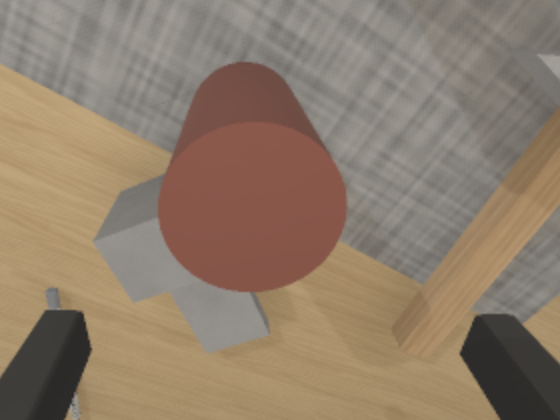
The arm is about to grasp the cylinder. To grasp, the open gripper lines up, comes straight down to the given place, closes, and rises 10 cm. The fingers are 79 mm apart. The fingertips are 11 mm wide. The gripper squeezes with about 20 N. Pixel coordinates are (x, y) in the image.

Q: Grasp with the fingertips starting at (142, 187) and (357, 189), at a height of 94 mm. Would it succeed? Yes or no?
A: Yes
